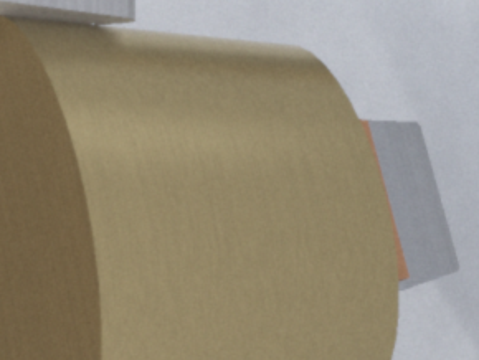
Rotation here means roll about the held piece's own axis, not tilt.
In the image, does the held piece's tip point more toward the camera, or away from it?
away
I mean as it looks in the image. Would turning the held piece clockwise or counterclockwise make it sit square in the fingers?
clockwise
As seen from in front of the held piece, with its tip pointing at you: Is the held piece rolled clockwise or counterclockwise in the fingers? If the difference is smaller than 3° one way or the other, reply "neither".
clockwise
